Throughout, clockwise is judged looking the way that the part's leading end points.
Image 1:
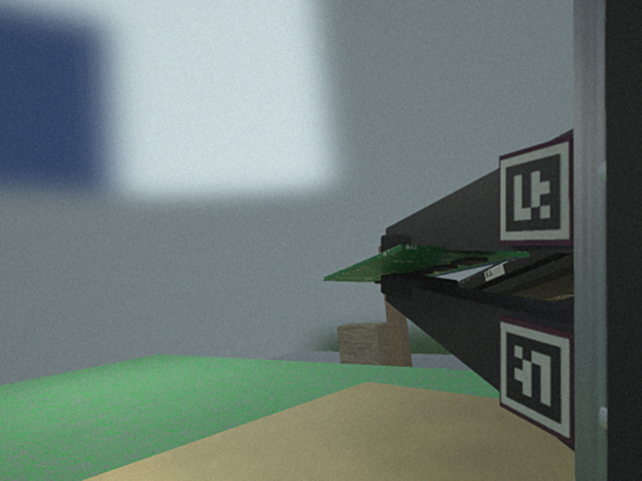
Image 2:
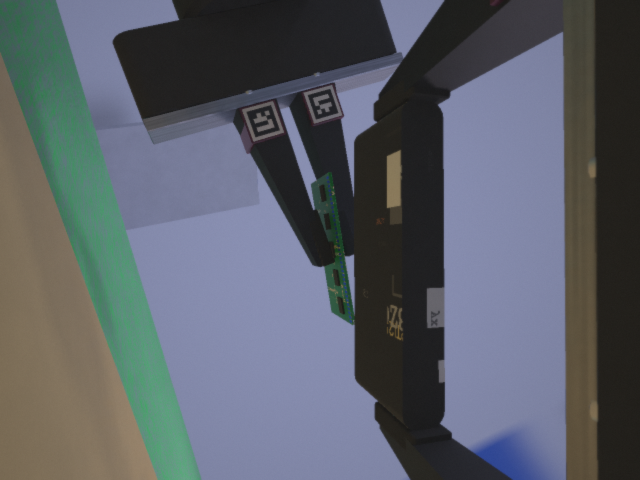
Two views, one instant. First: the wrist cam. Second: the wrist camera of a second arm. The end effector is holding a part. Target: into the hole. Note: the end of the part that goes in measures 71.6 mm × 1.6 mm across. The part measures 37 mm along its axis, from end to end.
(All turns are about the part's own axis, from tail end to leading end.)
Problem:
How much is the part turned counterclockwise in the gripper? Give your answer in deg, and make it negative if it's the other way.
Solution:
11
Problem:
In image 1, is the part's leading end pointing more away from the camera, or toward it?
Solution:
Away
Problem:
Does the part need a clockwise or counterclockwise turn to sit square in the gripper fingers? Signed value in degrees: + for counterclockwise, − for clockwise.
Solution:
-11
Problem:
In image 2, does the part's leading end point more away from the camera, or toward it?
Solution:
Toward
